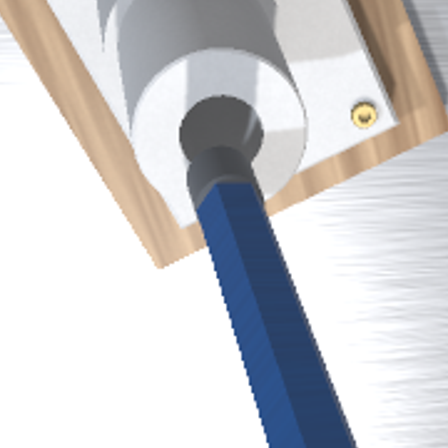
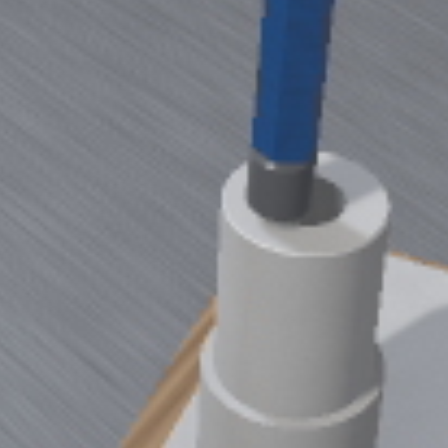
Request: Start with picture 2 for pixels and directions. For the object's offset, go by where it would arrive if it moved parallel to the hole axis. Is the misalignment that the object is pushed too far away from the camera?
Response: No

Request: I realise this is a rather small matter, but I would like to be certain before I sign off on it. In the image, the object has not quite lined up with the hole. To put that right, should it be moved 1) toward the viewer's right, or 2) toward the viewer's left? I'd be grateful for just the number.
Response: 1

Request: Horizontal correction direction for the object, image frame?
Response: right

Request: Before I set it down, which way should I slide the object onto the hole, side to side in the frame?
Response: Right

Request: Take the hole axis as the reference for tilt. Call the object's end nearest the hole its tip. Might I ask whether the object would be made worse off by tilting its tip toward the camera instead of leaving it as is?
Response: No

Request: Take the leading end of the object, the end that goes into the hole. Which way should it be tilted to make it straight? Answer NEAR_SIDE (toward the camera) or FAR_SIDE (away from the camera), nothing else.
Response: NEAR_SIDE

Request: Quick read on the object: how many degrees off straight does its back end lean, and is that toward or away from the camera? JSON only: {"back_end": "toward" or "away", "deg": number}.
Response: {"back_end": "toward", "deg": 2}
